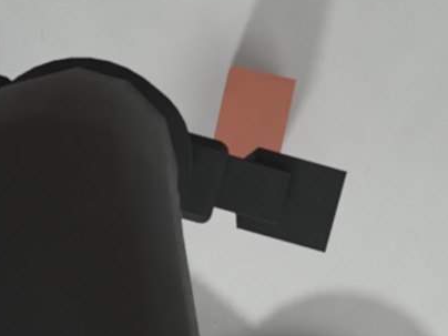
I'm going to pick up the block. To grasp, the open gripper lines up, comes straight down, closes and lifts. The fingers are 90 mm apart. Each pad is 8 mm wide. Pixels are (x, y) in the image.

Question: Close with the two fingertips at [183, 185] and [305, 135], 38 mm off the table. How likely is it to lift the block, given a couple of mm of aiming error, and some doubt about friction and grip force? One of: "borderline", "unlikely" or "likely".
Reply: borderline
